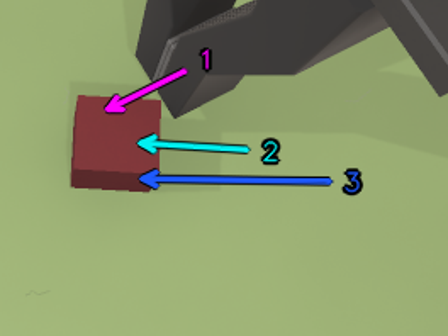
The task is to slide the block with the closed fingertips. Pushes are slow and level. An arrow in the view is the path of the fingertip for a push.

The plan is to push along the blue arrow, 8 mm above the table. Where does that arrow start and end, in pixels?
From [329, 181] to [142, 178]

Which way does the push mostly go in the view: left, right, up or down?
left

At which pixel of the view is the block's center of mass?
[114, 145]

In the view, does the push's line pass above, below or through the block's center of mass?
Below it

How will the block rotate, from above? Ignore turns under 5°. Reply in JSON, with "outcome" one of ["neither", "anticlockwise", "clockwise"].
{"outcome": "clockwise"}
